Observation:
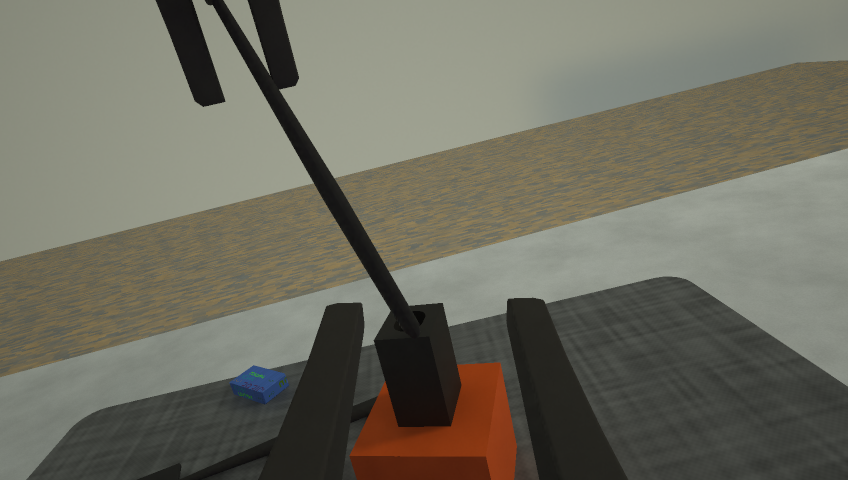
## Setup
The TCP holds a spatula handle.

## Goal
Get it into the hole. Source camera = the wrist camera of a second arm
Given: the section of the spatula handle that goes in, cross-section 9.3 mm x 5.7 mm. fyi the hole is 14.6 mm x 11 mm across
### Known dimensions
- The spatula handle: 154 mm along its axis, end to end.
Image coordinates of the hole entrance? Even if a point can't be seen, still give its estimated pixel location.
(409, 320)
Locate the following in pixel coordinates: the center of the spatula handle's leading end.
(414, 333)
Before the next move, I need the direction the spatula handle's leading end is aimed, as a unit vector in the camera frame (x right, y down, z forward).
[0.40, 0.78, 0.48]
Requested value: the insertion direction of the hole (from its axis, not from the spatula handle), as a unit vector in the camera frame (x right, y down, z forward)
[0.21, 0.92, 0.32]
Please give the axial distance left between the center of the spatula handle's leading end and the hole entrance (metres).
0.0011
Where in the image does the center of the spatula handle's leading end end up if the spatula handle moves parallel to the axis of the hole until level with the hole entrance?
(415, 335)
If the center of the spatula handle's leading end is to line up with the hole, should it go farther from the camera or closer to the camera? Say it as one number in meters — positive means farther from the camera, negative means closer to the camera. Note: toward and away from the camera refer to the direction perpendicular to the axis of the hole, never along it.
0.0120
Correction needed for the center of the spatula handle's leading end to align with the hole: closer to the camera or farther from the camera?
Farther
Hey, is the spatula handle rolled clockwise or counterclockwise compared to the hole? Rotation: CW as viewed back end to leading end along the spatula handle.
Counterclockwise
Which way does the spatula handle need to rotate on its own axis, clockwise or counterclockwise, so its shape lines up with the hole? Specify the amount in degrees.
36 degrees clockwise
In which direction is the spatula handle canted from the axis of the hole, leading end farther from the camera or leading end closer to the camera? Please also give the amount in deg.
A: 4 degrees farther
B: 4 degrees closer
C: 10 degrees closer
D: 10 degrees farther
D
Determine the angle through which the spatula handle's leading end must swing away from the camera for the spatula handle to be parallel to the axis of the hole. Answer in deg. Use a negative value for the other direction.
-10
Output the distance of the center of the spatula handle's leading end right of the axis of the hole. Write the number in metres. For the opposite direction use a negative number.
0.0006
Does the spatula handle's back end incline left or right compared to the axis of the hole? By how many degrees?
13 degrees left
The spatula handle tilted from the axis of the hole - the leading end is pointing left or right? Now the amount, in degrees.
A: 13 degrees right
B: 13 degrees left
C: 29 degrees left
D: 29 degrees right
A
